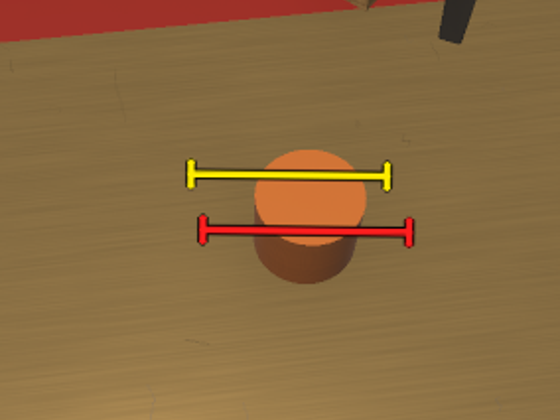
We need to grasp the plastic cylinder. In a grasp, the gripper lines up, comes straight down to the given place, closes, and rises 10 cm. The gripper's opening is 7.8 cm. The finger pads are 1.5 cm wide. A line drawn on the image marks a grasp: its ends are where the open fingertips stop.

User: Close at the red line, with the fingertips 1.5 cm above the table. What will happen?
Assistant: It's held firmly, and lifts cleanly.
